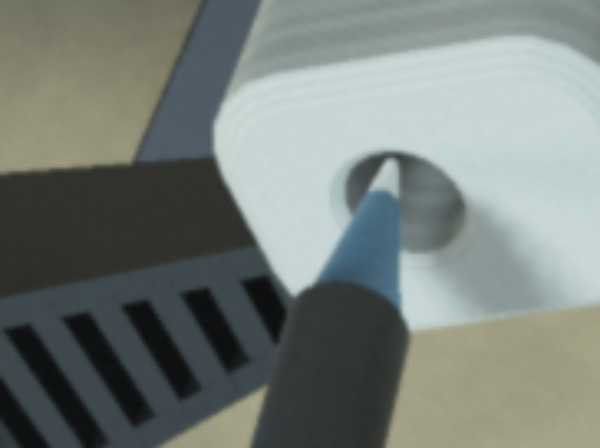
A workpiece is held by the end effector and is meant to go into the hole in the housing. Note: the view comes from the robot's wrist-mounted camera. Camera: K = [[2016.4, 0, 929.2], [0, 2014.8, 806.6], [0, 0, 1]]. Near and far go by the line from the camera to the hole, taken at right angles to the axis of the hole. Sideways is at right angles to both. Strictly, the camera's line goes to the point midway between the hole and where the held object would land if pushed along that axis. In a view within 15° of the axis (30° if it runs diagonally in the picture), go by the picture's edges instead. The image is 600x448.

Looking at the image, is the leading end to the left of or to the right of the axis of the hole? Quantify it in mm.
1.7 mm left

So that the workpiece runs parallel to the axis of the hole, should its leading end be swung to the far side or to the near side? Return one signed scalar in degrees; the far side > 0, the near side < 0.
+2

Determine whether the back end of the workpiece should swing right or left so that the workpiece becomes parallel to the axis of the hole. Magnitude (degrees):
1° left

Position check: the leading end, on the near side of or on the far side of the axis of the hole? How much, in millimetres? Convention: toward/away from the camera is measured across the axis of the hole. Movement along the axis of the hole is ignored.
3.8 mm to the near side

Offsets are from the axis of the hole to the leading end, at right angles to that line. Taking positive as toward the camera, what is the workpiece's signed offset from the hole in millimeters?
+3.8 mm
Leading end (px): [392, 163]
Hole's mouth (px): [403, 210]
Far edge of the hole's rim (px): [390, 256]
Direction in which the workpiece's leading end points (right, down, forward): [0.01, -0.82, 0.57]
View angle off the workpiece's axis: 40°

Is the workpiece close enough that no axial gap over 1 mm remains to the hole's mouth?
Yes
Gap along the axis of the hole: 0.2 mm
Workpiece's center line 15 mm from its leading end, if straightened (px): [353, 296]
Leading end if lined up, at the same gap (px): [403, 212]
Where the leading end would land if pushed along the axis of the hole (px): [392, 162]
